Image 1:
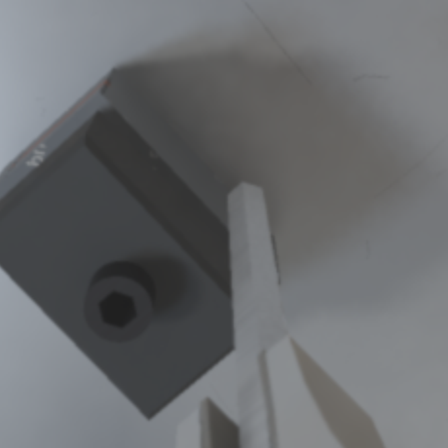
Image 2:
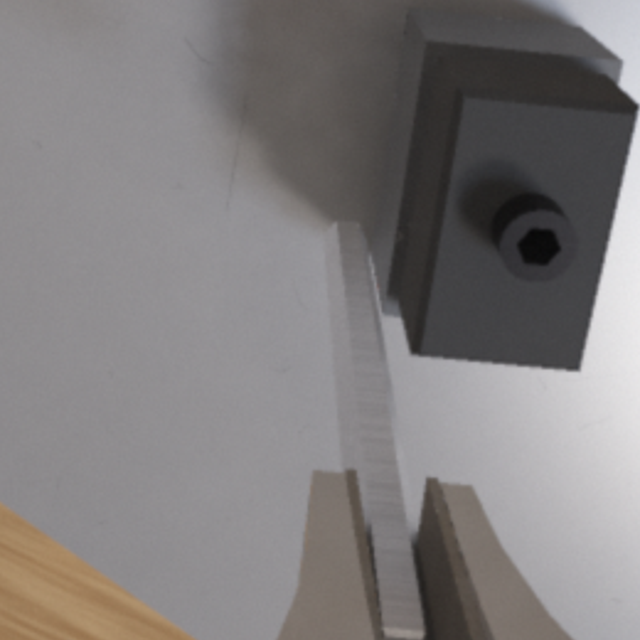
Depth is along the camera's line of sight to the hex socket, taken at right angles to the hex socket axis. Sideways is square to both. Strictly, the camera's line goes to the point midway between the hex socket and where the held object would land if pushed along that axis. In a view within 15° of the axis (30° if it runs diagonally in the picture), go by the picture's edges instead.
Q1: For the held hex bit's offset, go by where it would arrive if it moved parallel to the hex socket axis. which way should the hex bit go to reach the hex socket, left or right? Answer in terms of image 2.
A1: right

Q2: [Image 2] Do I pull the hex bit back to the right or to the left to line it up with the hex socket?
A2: right

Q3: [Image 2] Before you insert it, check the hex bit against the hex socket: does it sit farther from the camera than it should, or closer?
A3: Closer

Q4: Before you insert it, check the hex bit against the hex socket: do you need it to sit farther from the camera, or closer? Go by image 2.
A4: Farther

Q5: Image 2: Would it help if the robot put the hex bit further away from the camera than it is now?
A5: Yes
